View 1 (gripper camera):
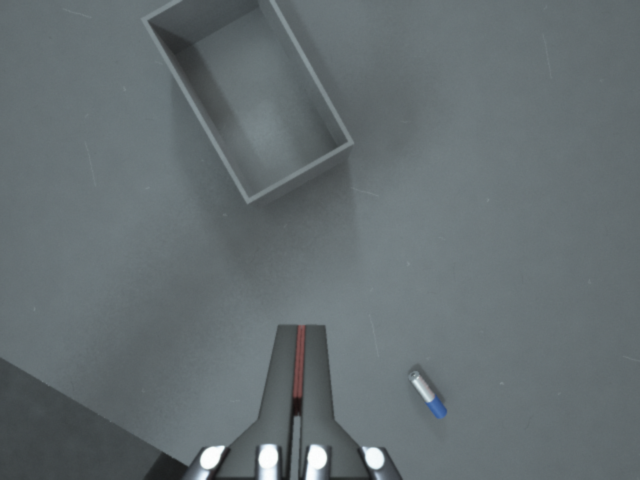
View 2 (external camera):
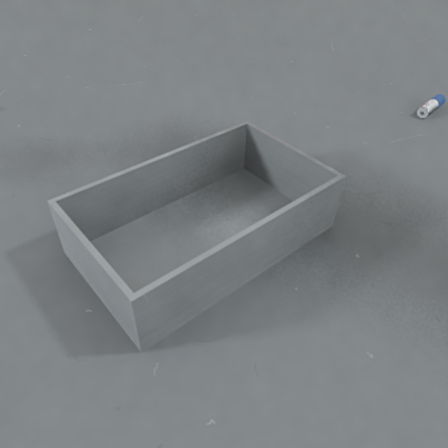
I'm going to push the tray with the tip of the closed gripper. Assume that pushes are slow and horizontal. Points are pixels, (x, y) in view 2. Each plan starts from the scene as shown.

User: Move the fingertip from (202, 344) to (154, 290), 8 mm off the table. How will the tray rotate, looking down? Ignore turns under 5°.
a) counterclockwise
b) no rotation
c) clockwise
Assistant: c

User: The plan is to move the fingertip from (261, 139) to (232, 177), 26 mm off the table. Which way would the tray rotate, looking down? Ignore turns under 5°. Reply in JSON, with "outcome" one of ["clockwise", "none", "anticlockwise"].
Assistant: {"outcome": "none"}

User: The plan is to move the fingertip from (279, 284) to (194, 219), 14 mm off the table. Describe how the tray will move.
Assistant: It slides along with almost no turn.

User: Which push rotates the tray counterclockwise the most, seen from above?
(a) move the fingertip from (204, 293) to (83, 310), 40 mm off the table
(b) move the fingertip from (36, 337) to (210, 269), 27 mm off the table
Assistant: (b)
